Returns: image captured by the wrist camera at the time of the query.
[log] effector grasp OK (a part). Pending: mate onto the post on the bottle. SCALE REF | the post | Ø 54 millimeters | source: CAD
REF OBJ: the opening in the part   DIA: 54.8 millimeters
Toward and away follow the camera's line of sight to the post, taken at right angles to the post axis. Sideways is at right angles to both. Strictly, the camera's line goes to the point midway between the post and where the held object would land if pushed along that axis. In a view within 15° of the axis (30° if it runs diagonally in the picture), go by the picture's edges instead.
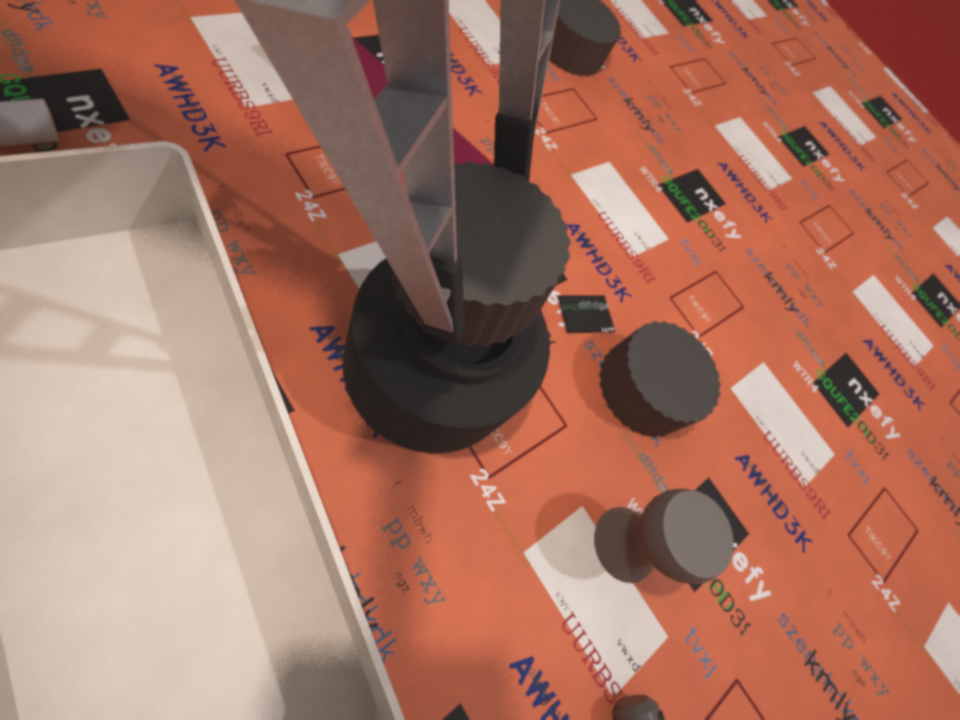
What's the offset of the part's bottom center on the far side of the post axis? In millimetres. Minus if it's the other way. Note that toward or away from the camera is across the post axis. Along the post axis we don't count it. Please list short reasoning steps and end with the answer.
Bottom at [470, 277], post at [465, 314]
Gap along the axis ≈ 20.3 mm
Pushed straight on, it lands at [455, 303]
Its miss has a component of 4.6 px farther from the camera
Scale that way ≈ 2.02 px/mm
Offset = 4.6 / 2.02 = 2.3 mm
Answer: 2.3

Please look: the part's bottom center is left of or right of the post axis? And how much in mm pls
Left, 6.2 mm

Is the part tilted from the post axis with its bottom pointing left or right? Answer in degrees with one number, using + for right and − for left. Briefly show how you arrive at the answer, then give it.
Bottom at [470, 277]
20 mm back along its center line: [481, 244]
If it were straight, that would be at [487, 246]
The difference has a component of 6.3 px left
At about 2.91 px/mm, that's 6.3 / 2.91 = 2.2 mm
Its rear end leans asin(2.2 / 20) = 6° that way, so its bottom points right
Answer: 6
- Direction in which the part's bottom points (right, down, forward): [-0.21, 0.42, 0.88]
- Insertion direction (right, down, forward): [-0.32, 0.39, 0.86]
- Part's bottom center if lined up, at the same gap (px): [481, 289]
